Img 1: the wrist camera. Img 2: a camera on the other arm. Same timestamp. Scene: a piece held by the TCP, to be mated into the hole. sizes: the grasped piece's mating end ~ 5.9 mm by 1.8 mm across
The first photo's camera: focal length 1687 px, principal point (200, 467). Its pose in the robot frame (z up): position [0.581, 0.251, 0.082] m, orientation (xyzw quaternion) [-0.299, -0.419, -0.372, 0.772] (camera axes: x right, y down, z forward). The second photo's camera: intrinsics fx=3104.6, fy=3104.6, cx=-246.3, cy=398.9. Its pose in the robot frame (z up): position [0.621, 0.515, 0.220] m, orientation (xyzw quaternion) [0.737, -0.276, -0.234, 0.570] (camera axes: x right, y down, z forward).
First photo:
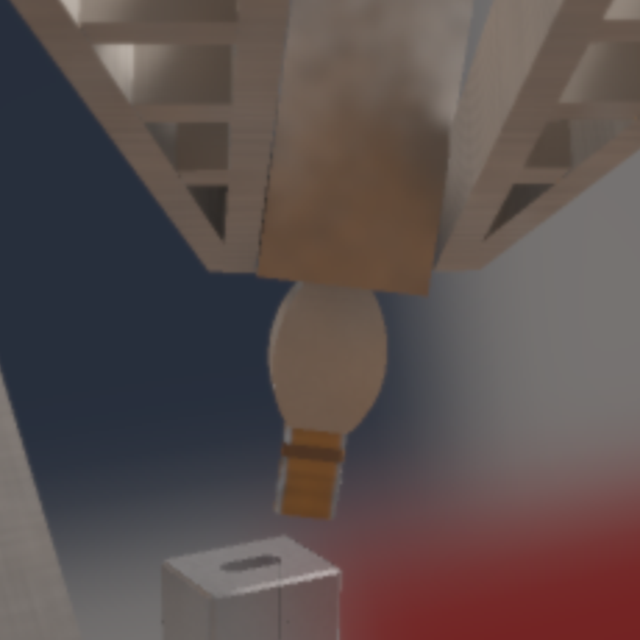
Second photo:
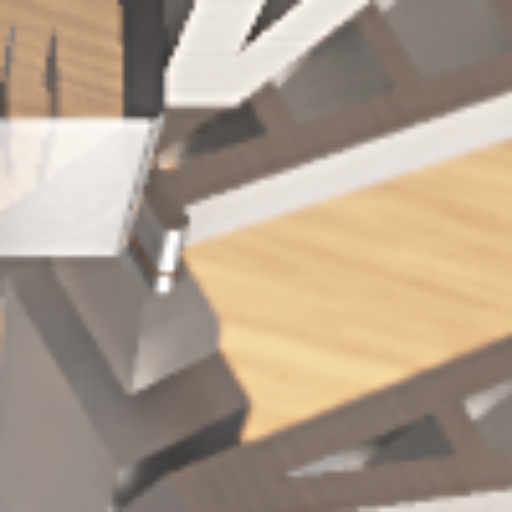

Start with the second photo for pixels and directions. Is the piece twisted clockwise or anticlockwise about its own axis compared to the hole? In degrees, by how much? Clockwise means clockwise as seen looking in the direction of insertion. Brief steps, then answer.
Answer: Across its tip, its midline runs from (142, 196) to (170, 183)
Matched to the hole, that would run from (140, 190) to (172, 189)
So it's rolled about 27° clockwise
Answer: clockwise, 27°
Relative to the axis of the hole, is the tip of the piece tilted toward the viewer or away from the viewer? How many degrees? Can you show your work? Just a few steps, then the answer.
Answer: Tip at (156, 189)
50 mm back along its center line: (100, 480)
If it were straight, that would be at (94, 391)
The difference has a component of 87.0 px toward the viewer
At about 13.28 px/mm, that's 87.0 / 13.28 = 6.6 mm
Its tail end leans asin(6.6 / 50) = 8° that way, so its tip points away from the viewer
Answer: away, 8°
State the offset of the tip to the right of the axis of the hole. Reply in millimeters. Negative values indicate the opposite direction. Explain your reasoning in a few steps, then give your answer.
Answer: Tip at (156, 189), hole at (24, 128)
Gap along the axis ≈ 7.5 mm
Pushed straight in, it lands at (168, 149)
Its miss has a component of 145.1 px to the right
Scale that way ≈ 18.03 px/mm
Offset = 145.1 / 18.03 = 8.0 mm
Answer: 8.0
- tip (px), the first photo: (304, 514)
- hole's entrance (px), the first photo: (250, 563)
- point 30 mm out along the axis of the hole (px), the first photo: (252, 266)
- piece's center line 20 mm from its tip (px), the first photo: (333, 306)
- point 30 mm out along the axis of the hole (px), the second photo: (1, 274)
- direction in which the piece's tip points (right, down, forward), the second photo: [-0.04, -0.36, -0.93]
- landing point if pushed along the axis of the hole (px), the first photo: (302, 588)
